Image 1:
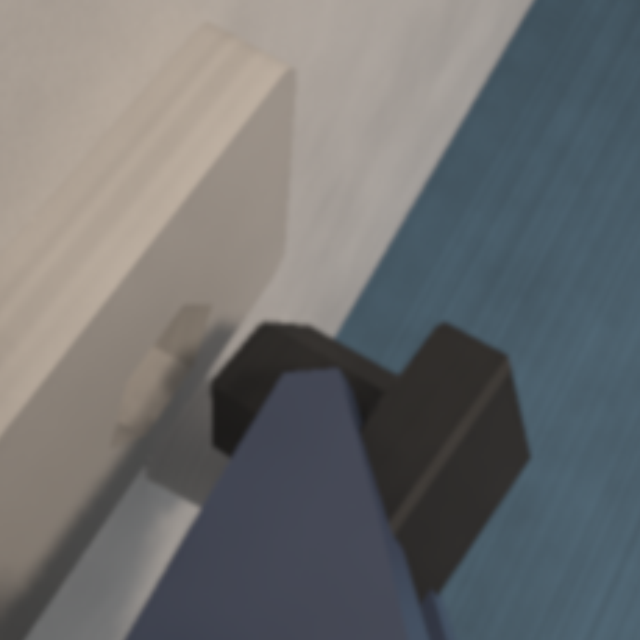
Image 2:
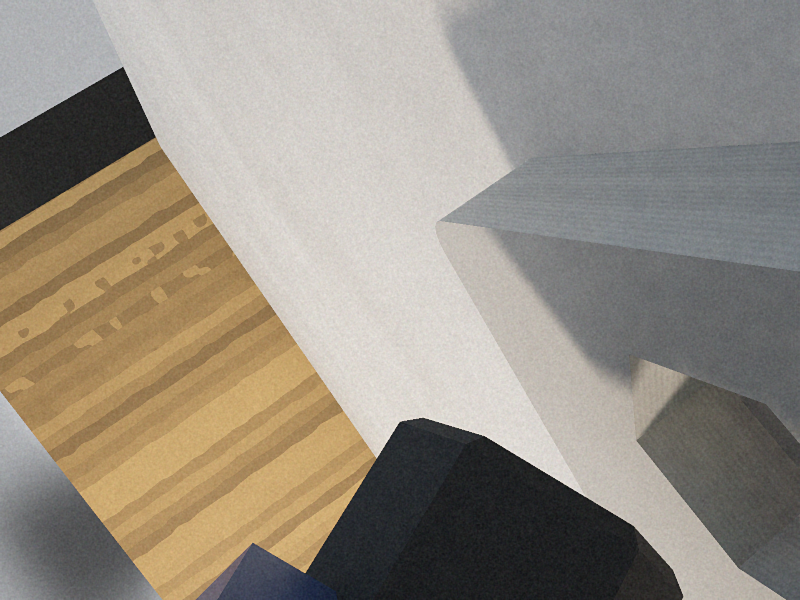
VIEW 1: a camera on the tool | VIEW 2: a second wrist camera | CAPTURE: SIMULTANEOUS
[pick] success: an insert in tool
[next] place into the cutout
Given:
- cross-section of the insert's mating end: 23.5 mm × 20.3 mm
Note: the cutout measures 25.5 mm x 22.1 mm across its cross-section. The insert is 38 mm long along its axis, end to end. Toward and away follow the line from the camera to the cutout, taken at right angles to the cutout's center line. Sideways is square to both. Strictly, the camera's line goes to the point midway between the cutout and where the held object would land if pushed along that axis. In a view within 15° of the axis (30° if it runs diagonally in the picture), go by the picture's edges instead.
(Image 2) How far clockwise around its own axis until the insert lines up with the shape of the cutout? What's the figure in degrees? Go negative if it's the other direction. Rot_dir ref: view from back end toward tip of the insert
6.4
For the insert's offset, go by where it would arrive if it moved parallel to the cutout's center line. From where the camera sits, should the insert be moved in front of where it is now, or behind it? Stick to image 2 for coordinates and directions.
in front
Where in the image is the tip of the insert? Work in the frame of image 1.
[256, 380]
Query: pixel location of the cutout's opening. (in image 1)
[163, 373]
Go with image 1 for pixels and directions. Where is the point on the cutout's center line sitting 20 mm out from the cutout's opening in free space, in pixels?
[287, 440]
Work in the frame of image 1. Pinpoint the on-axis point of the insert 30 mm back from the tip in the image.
[414, 478]
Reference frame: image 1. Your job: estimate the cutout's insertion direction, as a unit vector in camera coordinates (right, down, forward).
[-0.88, -0.47, -0.01]
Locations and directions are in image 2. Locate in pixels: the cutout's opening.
[749, 501]
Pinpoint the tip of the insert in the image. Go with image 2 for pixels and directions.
[542, 490]
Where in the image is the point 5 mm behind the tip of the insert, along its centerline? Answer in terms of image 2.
[509, 551]
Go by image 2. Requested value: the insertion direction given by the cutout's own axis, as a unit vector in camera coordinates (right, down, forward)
[0.80, -0.56, 0.19]
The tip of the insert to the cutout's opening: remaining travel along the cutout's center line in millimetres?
10 mm
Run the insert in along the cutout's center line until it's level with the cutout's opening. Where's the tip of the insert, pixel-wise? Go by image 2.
[647, 407]
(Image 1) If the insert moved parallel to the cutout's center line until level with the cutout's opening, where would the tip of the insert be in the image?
[195, 347]
